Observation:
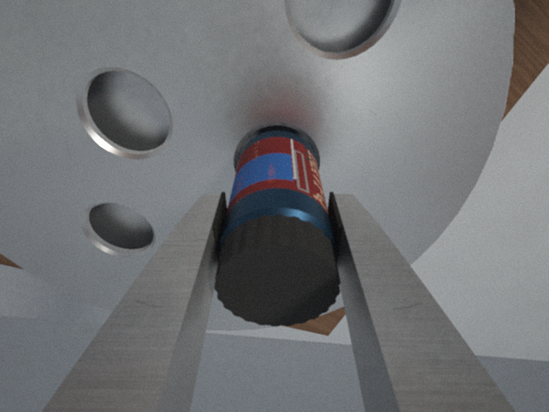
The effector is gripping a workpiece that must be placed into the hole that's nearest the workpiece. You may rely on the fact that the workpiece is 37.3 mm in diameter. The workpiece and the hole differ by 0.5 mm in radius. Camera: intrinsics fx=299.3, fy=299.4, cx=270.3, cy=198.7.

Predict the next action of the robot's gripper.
It's lined up and straight, so push it straight in.
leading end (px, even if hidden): (277, 165)
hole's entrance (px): (276, 164)
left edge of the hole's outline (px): (237, 164)
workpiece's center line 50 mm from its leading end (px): (277, 234)
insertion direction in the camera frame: [0.02, -0.57, 0.82]
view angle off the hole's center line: 28°
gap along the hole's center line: 1 mm
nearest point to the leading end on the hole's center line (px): (276, 165)
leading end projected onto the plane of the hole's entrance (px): (277, 164)
